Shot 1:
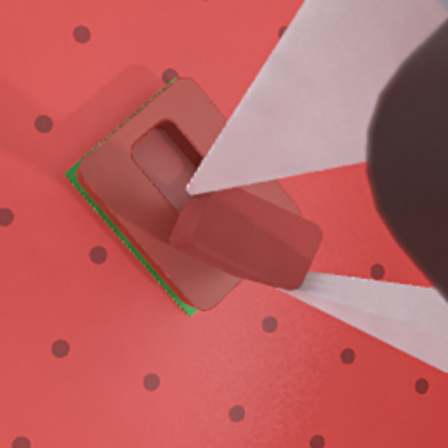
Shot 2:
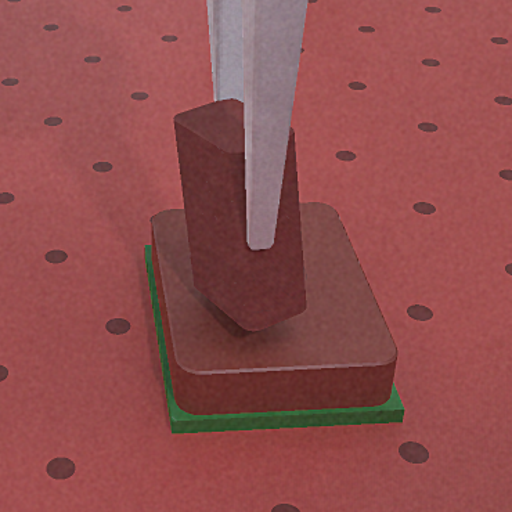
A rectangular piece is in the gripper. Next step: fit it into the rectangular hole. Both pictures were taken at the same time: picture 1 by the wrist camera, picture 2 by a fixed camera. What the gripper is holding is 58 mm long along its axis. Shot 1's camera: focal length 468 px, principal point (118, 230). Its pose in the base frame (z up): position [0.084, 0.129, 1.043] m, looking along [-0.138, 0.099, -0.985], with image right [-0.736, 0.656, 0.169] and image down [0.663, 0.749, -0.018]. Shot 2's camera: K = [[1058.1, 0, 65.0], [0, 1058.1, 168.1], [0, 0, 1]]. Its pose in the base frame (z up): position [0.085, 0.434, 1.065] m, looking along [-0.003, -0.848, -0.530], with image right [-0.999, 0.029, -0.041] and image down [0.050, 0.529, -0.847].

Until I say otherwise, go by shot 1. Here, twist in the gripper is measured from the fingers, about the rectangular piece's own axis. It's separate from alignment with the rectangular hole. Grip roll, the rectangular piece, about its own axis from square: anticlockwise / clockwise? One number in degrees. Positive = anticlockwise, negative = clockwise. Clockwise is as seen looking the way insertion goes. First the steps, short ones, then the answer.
Across its tip, its midline runs from (204, 262) to (226, 215)
Square in the fingers, that would run from (196, 256) to (234, 221)
So it's rolled about 22° anticlockwise
So: 22
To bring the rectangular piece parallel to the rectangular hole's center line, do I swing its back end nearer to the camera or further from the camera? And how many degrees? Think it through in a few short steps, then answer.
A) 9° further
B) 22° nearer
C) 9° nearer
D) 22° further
If it were straight, the rectangular piece would be seen about 21° from end-on
It's seen about 12° from end-on
Its back end leans 21 - 12 = 9° nearer to the camera, so its tip points further from the camera
So: A
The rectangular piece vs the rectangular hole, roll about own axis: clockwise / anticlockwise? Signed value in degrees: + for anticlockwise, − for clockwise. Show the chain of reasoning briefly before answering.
Across its tip, its midline runs from (204, 262) to (226, 215)
Matched to the rectangular hole, that would run from (196, 256) to (234, 221)
So it's rolled about 23° anticlockwise
So: 23
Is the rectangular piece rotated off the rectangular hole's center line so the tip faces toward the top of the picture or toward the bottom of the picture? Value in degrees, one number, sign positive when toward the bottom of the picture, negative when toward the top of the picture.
3
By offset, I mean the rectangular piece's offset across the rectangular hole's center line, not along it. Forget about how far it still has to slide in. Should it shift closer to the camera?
Yes
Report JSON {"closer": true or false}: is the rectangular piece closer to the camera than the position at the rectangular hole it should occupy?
{"closer": false}
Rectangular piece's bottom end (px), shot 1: (215, 239)
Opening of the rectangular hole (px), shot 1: (176, 166)
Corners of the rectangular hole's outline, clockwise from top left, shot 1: (126, 150), (168, 114), (224, 181), (184, 218)
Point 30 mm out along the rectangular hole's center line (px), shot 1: (199, 154)
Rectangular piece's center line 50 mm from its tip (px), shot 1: (249, 237)
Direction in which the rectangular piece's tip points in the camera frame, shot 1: [-0.01, 0.03, 1.00]
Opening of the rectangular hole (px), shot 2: (259, 251)
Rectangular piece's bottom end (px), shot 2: (248, 295)
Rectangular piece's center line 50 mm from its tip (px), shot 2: (234, 150)
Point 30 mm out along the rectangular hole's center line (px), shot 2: (264, 177)
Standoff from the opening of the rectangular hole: 8.4 mm
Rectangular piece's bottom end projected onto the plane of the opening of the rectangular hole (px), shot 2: (247, 315)
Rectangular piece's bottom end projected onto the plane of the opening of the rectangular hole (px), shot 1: (208, 239)
